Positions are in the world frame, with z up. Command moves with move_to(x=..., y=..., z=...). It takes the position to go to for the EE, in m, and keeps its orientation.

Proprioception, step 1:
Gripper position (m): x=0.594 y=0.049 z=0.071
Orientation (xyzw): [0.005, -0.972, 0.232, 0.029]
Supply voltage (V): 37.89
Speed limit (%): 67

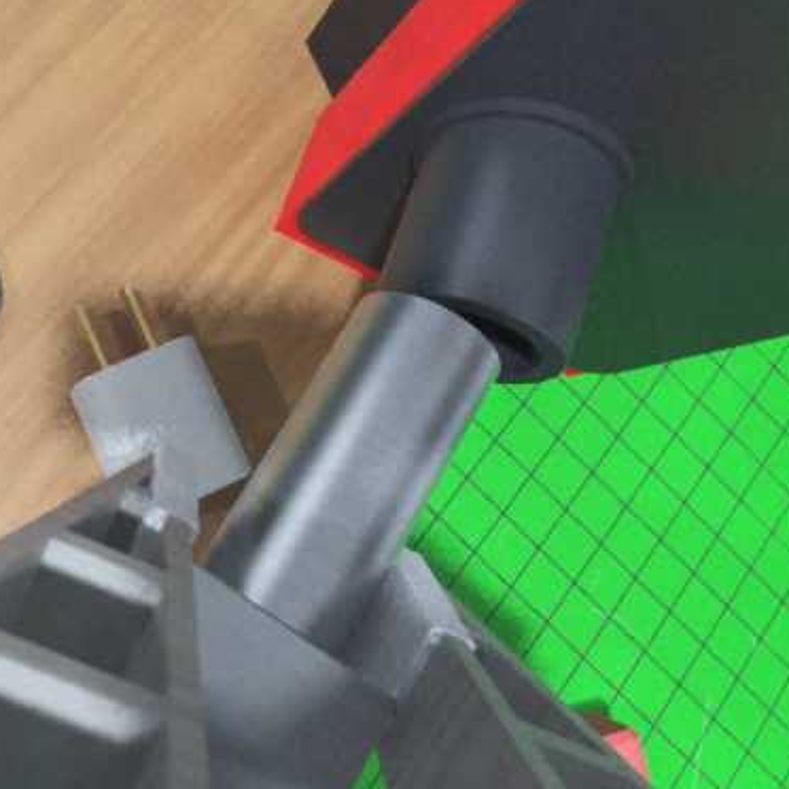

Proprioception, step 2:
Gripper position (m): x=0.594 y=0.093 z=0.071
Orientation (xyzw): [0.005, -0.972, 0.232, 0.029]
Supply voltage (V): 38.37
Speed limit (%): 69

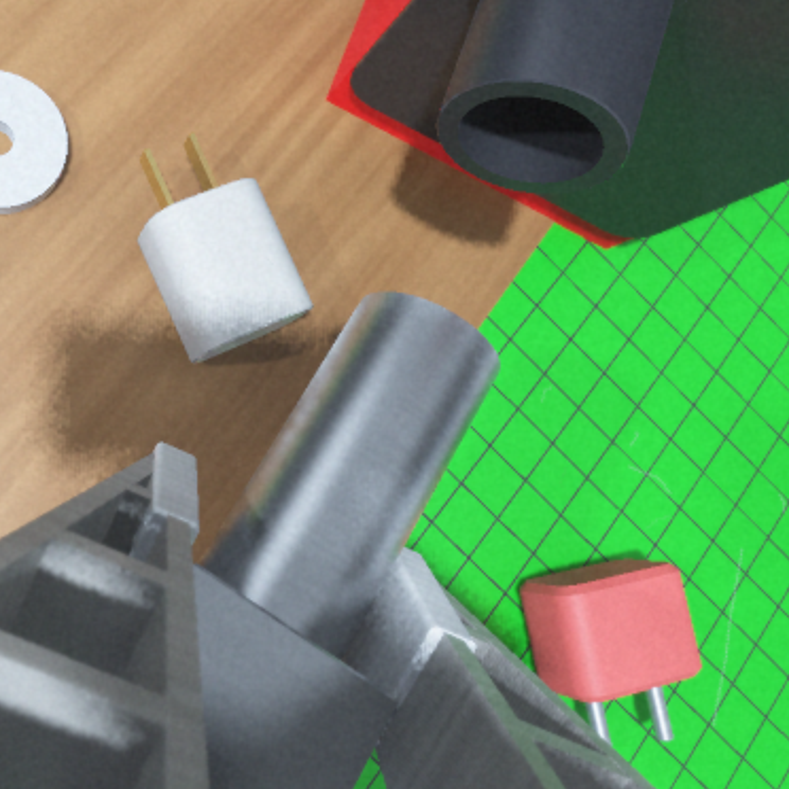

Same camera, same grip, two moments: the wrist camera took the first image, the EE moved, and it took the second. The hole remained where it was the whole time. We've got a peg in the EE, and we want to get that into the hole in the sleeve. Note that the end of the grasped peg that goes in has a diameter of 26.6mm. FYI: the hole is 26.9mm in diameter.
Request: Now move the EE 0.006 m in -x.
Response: move_to(x=0.588, y=0.093, z=0.071)
